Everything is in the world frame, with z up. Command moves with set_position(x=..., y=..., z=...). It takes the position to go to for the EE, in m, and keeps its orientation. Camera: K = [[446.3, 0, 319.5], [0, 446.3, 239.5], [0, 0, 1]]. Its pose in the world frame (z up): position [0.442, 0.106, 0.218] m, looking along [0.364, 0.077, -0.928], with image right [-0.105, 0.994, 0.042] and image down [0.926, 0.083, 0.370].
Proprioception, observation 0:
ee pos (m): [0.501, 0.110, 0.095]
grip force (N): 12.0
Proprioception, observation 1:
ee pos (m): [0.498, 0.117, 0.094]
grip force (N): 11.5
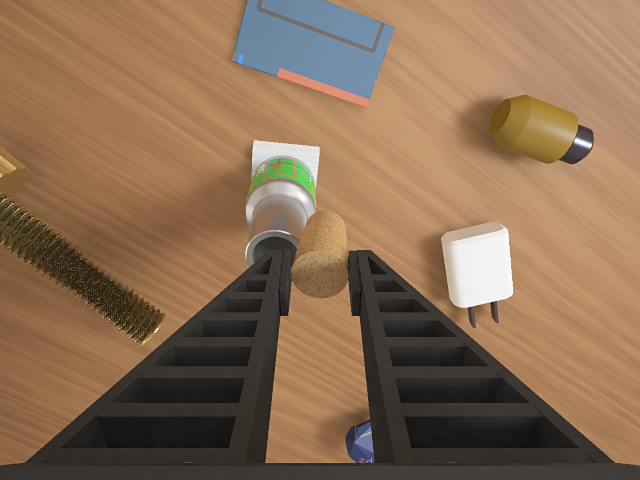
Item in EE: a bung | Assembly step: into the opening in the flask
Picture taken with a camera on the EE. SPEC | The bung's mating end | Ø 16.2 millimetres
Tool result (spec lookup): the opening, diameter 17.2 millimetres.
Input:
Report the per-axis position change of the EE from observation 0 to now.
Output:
[-0.003, 0.007, -0.001]
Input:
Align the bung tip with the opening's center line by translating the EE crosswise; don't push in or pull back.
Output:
set_position(x=0.512, y=0.100, z=0.092)
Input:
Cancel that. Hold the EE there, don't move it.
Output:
set_position(x=0.498, y=0.117, z=0.094)
